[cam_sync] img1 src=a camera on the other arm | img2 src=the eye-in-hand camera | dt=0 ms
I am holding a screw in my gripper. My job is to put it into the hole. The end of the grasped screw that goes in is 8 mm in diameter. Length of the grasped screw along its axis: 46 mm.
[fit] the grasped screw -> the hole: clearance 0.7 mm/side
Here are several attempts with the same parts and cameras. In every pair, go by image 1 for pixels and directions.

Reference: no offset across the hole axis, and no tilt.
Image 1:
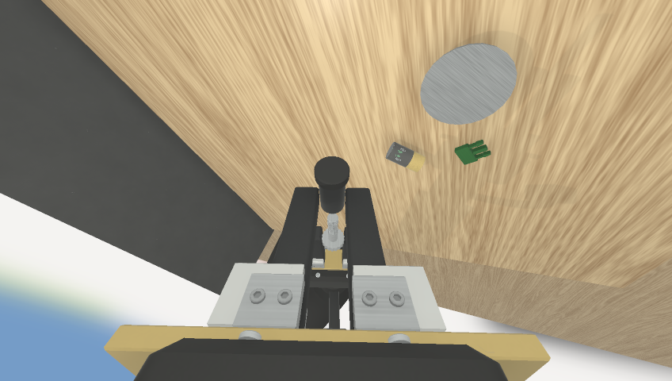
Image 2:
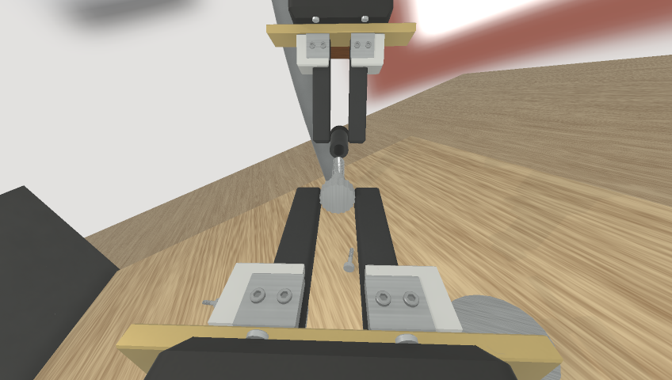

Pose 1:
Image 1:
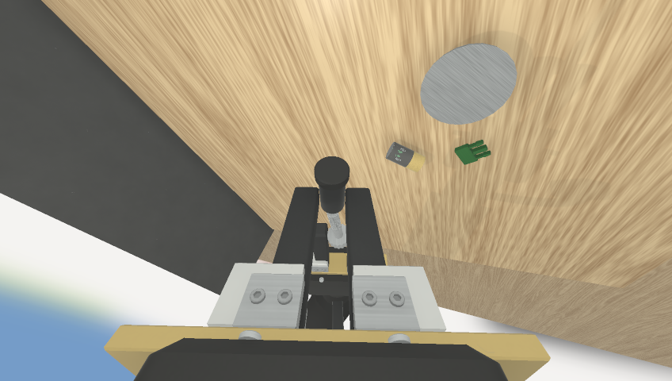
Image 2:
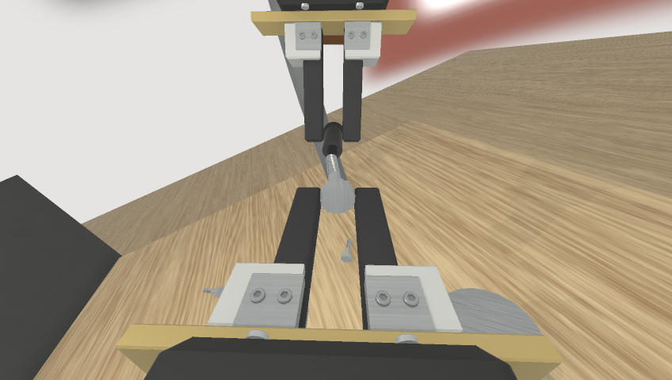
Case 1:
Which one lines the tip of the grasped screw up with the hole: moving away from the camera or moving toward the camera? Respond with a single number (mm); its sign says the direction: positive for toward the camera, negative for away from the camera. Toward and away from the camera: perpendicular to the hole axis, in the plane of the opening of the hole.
0.1

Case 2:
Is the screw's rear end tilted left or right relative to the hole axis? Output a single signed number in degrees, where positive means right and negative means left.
7
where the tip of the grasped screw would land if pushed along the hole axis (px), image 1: (332, 203)

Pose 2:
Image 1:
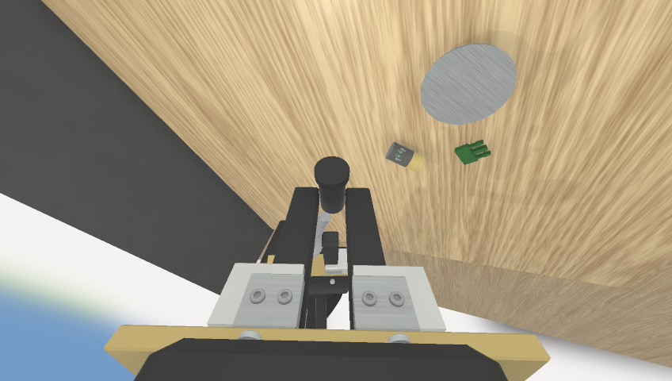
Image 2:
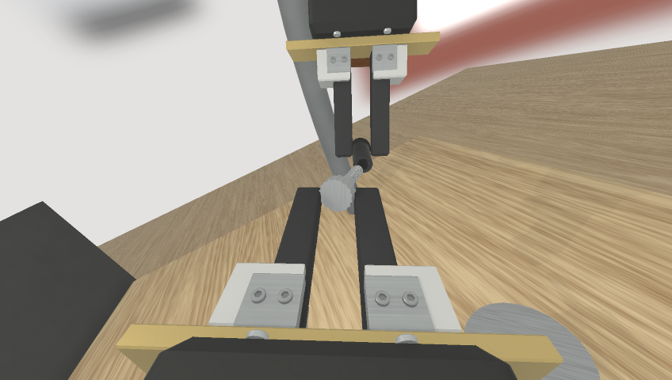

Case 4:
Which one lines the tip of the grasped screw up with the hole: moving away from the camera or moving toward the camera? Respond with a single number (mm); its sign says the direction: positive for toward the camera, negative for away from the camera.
-2.0

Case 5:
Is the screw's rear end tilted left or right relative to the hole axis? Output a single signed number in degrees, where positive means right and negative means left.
-19
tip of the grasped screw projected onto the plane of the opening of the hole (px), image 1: (324, 206)
